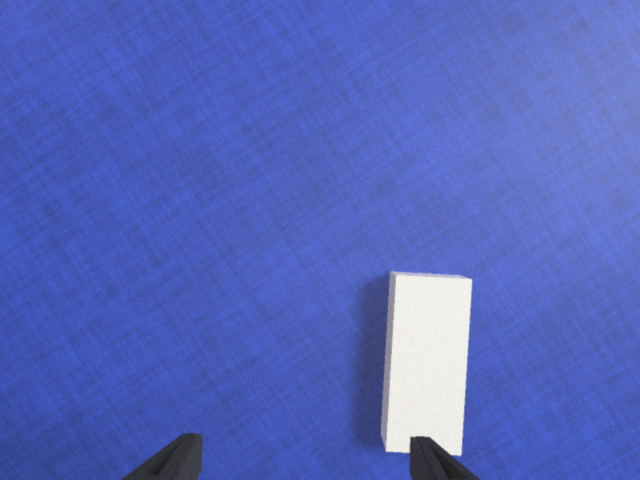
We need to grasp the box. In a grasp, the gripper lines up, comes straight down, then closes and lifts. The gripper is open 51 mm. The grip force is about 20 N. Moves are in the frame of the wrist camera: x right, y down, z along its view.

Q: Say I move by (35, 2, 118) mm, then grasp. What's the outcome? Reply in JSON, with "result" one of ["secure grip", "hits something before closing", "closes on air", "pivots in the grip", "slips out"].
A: {"result": "hits something before closing"}

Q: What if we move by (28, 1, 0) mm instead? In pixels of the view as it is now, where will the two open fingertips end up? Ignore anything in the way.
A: (316, 454) and (523, 456)
